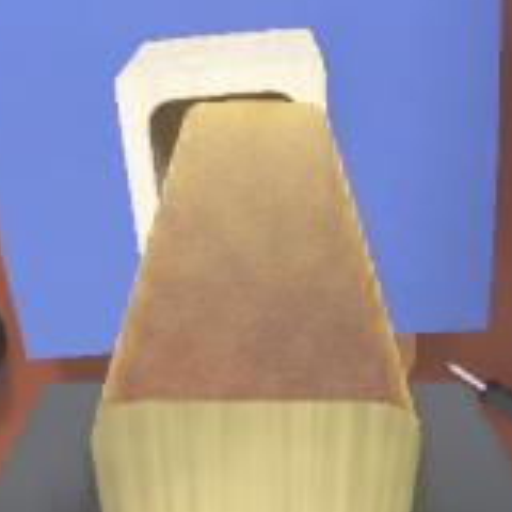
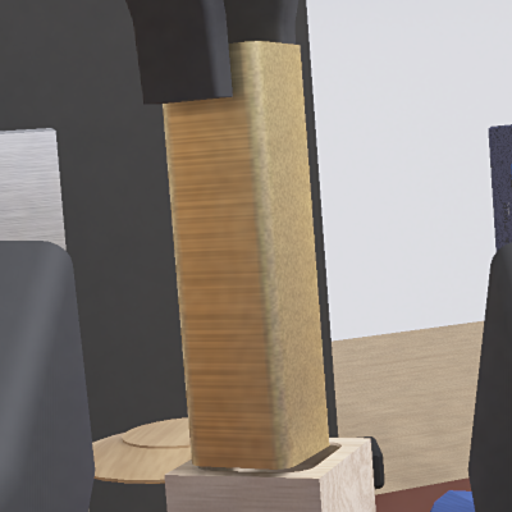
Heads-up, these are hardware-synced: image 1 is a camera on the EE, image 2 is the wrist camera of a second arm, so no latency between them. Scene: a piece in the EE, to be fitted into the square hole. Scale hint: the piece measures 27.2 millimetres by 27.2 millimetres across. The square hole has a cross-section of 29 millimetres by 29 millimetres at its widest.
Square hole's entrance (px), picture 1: [227, 167]
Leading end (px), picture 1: [255, 169]
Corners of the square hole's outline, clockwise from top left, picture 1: [144, 103], [297, 90], [305, 230], [163, 241]
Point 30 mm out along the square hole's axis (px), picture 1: [221, 226]
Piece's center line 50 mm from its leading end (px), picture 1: [255, 284]
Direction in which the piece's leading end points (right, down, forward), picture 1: [0.00, -0.55, 0.83]
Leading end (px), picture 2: [261, 453]
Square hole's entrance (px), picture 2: [271, 455]
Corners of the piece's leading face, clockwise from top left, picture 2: [185, 465], [238, 439], [334, 442], [288, 470]
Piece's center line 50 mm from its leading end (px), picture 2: [245, 249]
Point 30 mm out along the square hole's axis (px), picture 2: [261, 335]
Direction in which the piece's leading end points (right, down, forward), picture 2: [0.08, 0.99, 0.07]
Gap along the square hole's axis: 1.9 mm
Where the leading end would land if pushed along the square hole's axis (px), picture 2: [262, 461]
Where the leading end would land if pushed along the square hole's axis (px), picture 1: [255, 166]
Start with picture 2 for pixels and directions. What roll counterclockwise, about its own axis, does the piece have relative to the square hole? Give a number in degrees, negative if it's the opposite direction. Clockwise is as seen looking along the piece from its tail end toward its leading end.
-4.4
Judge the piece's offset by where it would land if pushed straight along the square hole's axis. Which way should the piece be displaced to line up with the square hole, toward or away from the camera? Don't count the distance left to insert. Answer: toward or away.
away
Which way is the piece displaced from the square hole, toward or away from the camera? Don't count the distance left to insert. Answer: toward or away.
toward
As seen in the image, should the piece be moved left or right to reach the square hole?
Right
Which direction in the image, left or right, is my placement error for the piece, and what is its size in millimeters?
Left, 2.3 mm
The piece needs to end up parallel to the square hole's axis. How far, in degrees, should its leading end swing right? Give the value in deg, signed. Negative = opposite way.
0.0
